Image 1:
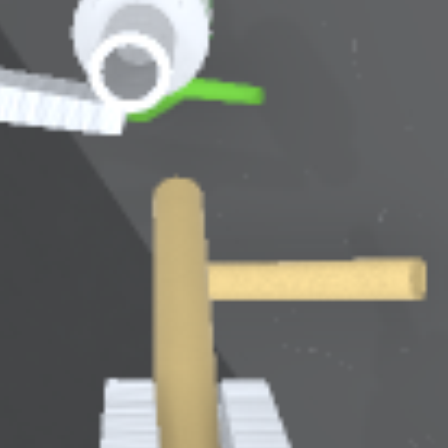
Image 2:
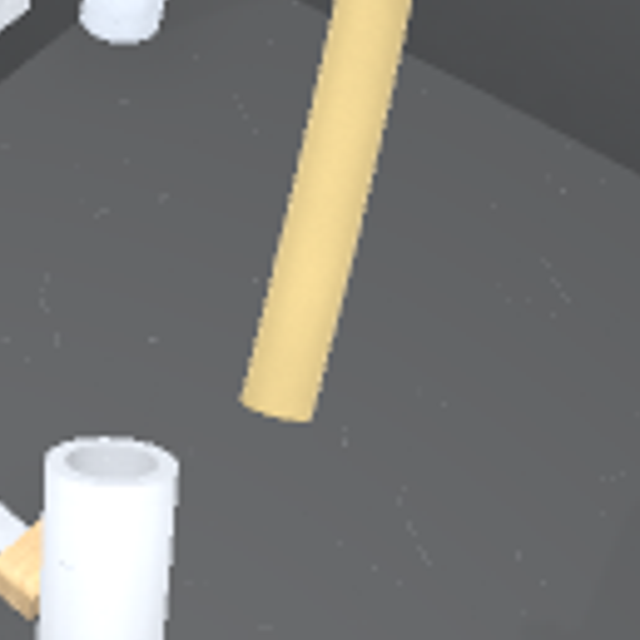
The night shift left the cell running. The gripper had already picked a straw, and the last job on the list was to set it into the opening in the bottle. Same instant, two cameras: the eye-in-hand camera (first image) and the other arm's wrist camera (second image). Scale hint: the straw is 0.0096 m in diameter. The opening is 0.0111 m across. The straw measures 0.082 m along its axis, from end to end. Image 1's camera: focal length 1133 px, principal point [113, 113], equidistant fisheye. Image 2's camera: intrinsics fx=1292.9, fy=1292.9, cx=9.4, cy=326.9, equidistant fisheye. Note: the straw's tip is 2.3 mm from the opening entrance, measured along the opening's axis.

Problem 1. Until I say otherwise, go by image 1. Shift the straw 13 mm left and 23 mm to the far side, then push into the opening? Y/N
No. That move goes the wrong way. Swing the straw's back end 5° left and 11° to the near side, pivoting on its tip. Move the straw 13 mm left and 23 mm to the near side. Then push it straight in.
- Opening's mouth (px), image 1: [129, 72]
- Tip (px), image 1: [177, 198]
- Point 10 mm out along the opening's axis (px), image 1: [126, 85]
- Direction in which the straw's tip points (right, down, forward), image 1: [0.03, -0.45, 0.89]
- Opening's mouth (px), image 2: [111, 461]
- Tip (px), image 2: [276, 408]
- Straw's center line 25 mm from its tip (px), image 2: [323, 221]
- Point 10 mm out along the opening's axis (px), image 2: [116, 381]
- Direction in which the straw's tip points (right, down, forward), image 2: [-0.21, 0.96, 0.18]
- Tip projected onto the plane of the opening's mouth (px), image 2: [274, 425]
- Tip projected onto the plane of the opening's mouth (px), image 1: [178, 194]
